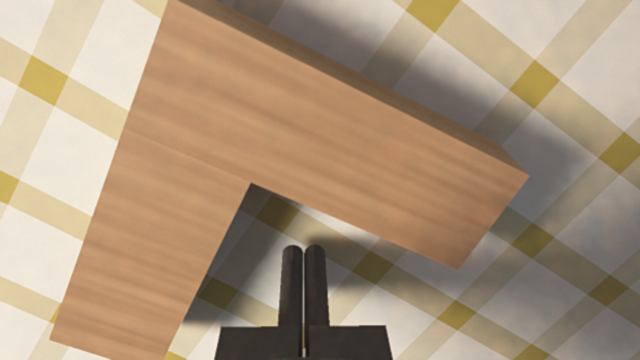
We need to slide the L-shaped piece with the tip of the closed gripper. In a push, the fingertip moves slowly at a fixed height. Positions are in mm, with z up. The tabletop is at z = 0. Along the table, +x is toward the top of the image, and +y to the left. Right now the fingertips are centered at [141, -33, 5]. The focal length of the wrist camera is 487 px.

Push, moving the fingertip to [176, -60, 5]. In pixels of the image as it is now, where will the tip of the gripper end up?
[407, 157]

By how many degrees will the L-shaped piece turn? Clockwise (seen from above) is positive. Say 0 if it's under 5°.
-24

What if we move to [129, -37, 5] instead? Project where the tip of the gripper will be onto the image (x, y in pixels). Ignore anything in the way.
[318, 304]
